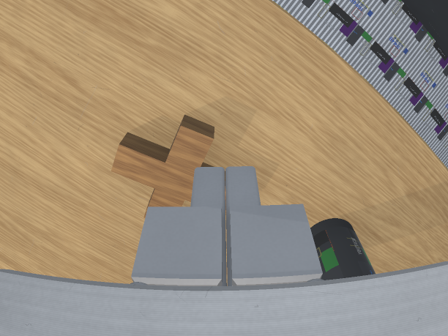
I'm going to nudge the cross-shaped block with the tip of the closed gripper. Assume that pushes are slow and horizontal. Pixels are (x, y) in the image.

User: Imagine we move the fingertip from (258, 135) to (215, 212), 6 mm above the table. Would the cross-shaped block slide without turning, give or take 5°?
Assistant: No
